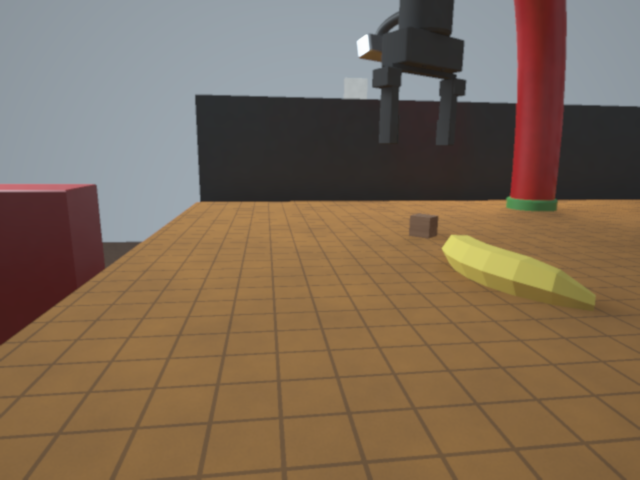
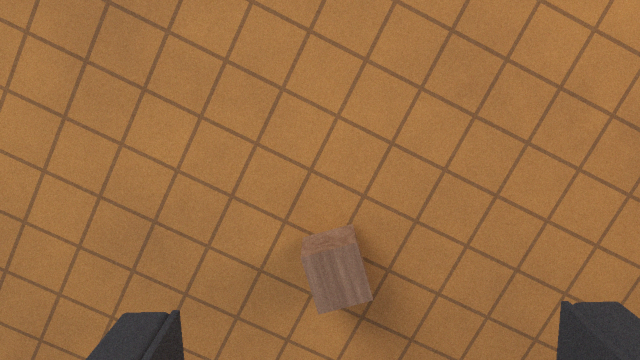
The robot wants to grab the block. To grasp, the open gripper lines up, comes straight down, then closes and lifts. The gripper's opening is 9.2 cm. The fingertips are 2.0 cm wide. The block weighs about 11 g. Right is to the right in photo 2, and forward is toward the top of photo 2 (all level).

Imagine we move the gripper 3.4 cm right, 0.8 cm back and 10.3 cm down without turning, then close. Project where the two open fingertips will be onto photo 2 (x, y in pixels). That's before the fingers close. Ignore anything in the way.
(321, 239) and (525, 234)

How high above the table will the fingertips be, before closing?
1.2 cm

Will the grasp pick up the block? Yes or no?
No
